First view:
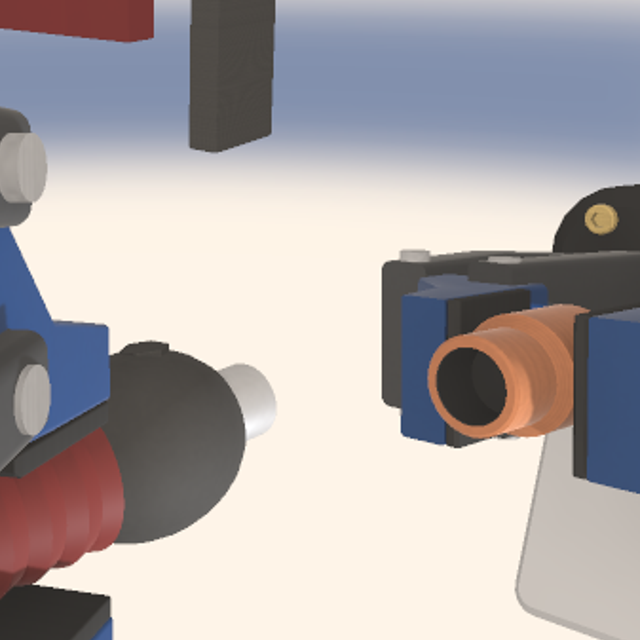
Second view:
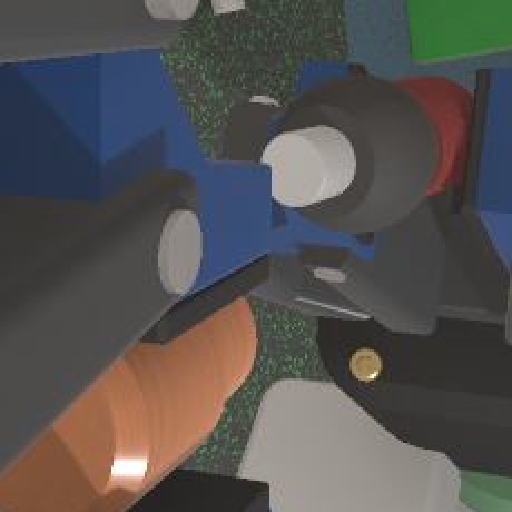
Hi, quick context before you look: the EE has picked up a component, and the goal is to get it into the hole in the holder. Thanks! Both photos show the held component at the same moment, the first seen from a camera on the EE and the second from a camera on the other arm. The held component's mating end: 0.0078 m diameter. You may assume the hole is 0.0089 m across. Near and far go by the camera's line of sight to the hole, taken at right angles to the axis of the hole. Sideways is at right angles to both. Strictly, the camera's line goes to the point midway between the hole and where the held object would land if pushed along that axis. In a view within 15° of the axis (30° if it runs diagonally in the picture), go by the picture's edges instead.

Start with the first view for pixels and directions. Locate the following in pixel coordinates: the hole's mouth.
(470, 386)
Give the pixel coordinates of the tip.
(250, 398)
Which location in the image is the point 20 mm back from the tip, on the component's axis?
(106, 457)
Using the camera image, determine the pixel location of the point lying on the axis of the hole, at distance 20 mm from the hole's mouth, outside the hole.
(360, 414)
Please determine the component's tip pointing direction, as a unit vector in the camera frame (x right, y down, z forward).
[0.77, -0.16, 0.62]
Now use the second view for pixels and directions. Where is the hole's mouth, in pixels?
(192, 331)
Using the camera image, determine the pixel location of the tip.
(291, 170)
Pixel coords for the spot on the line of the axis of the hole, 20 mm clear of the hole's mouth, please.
(277, 276)
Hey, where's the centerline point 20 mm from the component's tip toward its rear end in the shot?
(370, 148)
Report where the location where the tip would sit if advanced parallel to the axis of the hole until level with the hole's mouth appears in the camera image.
(181, 216)
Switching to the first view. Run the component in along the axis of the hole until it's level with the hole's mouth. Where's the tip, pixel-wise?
(400, 366)
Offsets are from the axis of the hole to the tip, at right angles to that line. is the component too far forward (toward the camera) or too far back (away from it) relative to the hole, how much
too far back, 9 mm
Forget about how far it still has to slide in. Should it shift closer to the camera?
Yes
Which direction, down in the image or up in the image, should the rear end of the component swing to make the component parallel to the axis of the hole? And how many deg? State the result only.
7° up
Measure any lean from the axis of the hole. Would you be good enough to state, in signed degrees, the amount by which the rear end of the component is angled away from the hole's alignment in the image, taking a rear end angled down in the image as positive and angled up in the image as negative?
+7°
